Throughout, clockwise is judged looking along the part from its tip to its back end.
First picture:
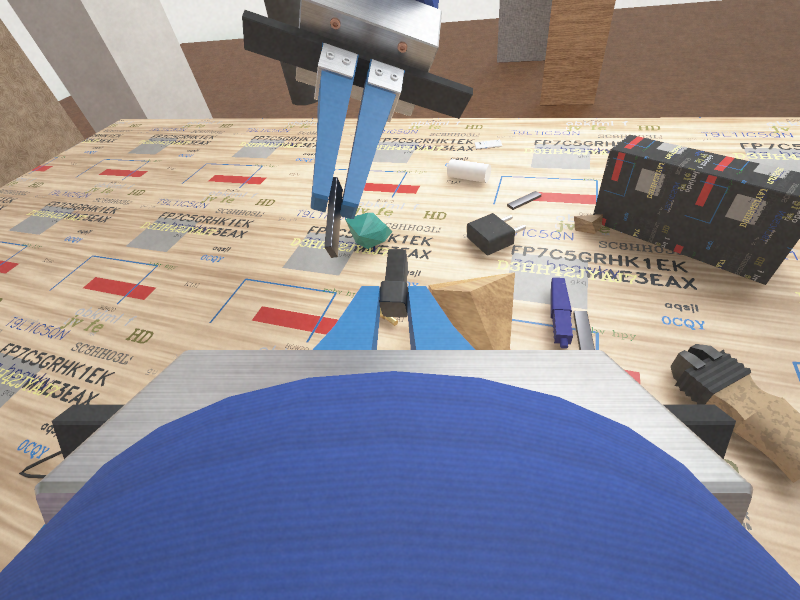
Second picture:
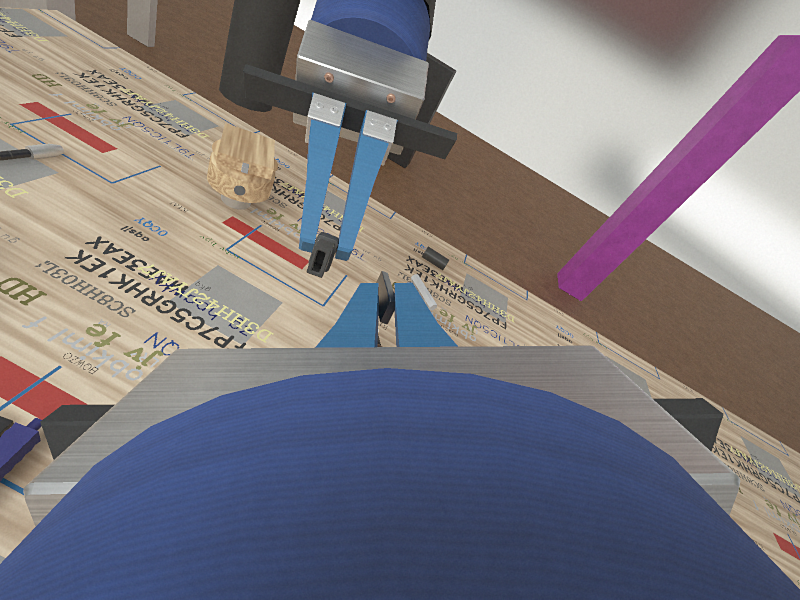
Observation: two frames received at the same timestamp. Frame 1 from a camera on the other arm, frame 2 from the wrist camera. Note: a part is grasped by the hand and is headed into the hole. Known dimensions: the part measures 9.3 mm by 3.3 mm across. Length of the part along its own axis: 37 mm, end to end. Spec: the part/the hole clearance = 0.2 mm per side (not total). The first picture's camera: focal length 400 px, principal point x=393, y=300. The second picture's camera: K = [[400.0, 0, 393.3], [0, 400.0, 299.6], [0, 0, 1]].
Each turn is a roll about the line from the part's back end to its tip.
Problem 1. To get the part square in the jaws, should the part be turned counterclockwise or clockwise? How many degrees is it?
26 deg clockwise
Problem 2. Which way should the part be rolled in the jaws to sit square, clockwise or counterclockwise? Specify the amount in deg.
26 deg clockwise
